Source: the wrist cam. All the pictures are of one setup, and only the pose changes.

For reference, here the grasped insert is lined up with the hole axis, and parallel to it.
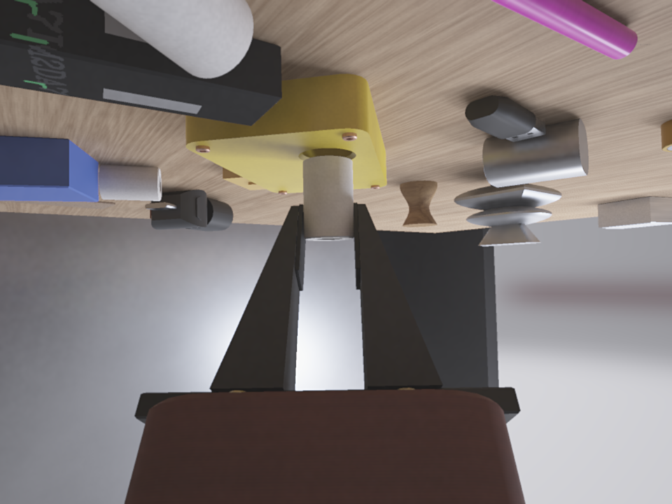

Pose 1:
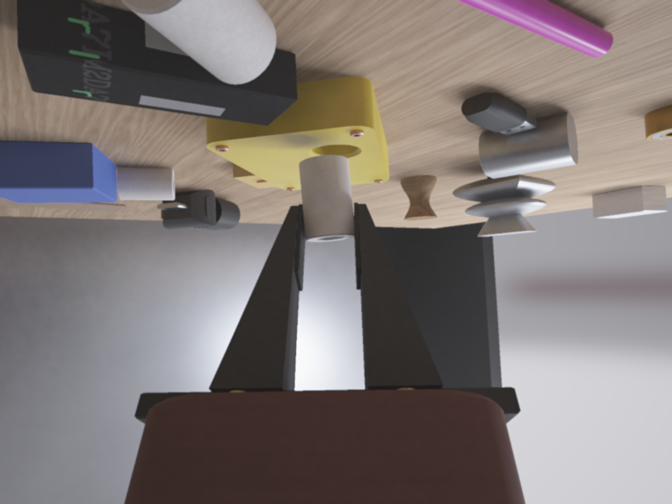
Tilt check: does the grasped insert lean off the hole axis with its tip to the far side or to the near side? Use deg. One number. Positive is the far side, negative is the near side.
+2.4

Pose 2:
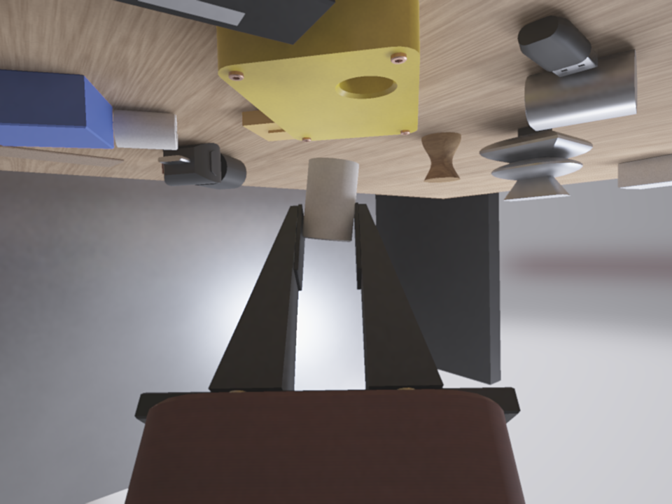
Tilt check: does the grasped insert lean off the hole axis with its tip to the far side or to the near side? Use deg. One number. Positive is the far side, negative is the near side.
-0.5

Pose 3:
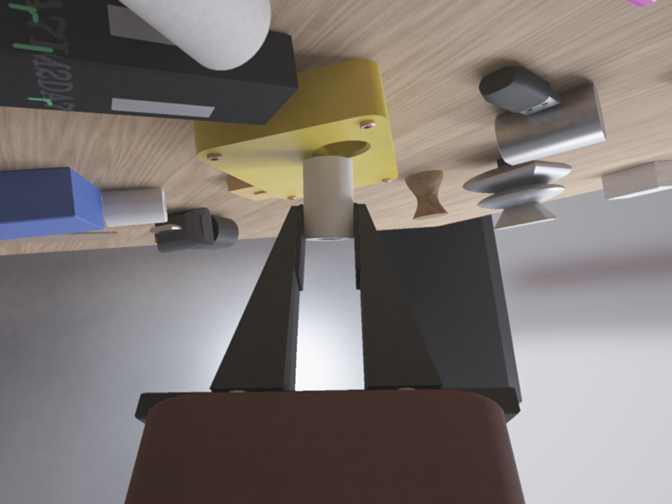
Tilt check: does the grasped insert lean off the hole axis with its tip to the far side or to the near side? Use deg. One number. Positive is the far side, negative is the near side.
-0.8

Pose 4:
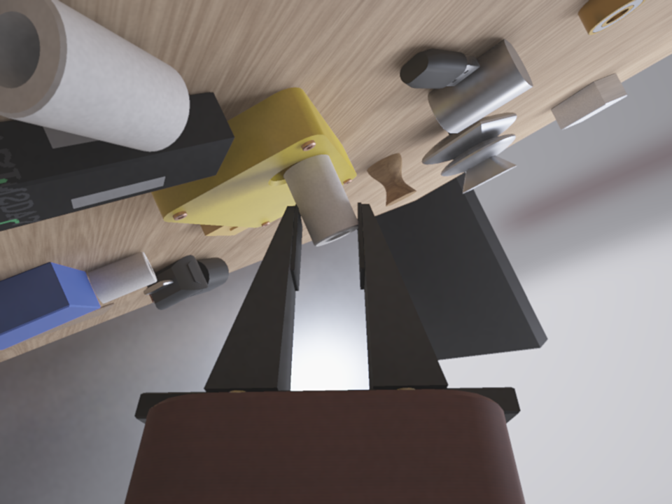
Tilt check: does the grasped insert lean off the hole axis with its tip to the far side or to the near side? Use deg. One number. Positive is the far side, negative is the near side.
+1.8

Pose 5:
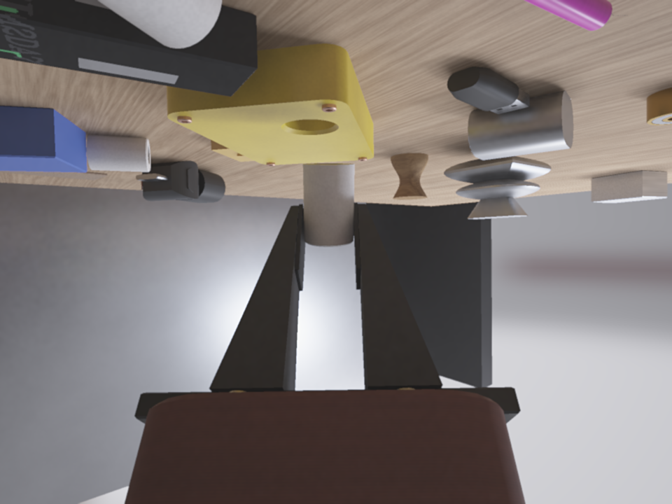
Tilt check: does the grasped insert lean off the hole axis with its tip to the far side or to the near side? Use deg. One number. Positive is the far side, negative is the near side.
-12.6

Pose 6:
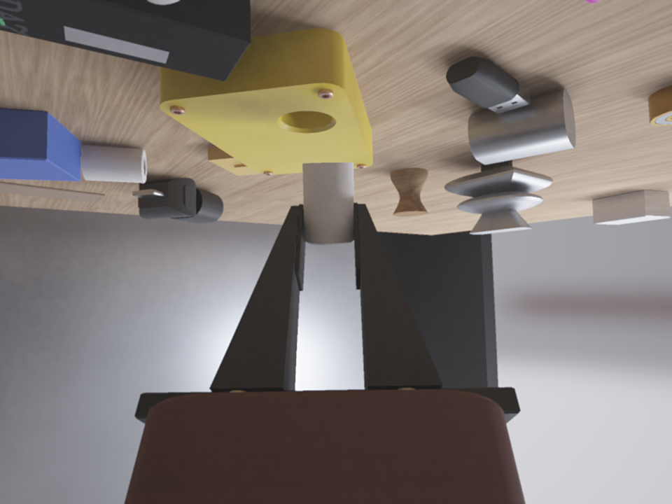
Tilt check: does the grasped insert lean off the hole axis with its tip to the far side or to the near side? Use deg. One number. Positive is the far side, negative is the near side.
-14.1

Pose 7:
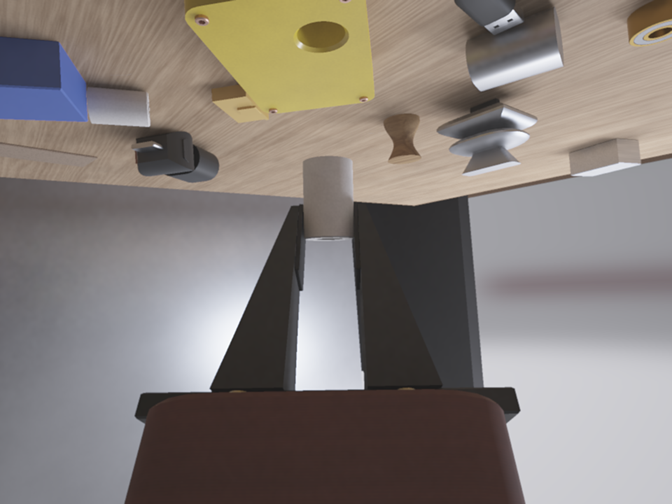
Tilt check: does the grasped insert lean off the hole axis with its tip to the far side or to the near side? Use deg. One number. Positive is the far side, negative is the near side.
-0.1
